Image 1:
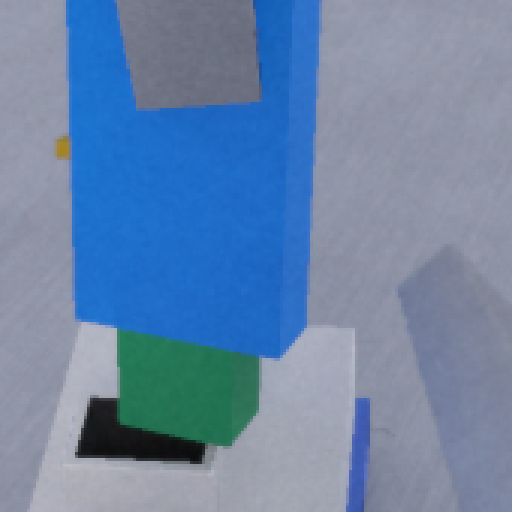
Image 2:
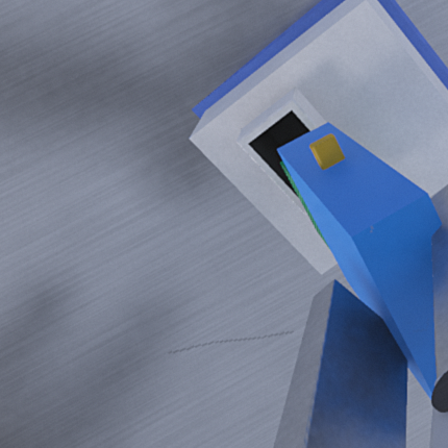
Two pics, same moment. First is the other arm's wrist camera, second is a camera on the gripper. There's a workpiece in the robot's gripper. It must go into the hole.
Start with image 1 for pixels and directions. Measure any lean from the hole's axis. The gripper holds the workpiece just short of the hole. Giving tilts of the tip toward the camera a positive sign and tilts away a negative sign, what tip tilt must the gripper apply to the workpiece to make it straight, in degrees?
-17.2°
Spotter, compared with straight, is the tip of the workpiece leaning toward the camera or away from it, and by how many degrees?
Toward the camera, 17.2°
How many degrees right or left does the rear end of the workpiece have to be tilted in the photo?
6.8° left.
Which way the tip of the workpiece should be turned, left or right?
It should be turned to the right.
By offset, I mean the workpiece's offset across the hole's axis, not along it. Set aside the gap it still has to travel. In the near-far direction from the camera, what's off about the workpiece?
It's too near the camera.
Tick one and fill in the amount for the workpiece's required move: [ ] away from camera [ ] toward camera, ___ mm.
Away from camera, 1.4 mm
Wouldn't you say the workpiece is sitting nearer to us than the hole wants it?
Yes
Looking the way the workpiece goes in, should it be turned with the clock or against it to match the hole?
Against it
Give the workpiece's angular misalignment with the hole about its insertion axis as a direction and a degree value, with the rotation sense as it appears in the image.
clockwise 14.5 deg
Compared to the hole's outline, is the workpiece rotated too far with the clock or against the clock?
with
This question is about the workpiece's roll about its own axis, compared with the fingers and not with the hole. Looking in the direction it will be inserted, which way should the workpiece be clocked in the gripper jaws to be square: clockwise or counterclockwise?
Counterclockwise
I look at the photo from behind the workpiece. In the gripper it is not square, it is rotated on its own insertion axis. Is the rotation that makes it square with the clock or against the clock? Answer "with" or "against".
against
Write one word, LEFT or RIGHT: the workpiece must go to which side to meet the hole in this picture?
LEFT
